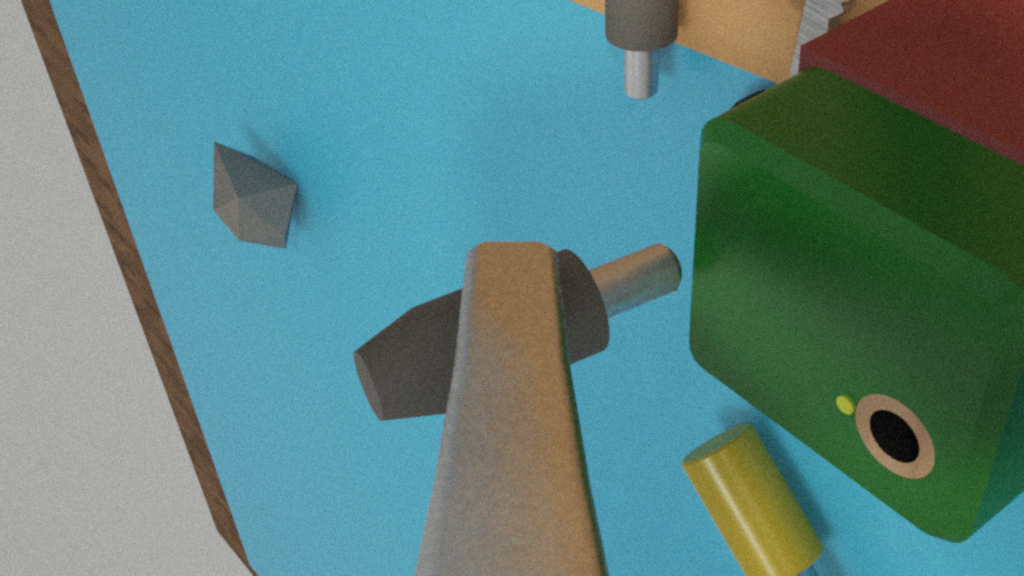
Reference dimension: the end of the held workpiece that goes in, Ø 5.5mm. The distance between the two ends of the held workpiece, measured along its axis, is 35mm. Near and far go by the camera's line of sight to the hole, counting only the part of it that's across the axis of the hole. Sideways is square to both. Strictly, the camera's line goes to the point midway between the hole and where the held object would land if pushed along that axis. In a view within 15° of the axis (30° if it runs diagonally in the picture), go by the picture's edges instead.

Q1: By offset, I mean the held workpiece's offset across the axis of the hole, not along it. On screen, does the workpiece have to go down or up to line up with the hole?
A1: Down
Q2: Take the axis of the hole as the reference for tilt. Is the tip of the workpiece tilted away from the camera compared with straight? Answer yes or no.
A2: no
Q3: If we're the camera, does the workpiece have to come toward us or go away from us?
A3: toward us
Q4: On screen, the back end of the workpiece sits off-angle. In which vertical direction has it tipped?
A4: Up
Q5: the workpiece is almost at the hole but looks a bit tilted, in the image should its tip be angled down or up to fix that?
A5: its tip should be angled up.
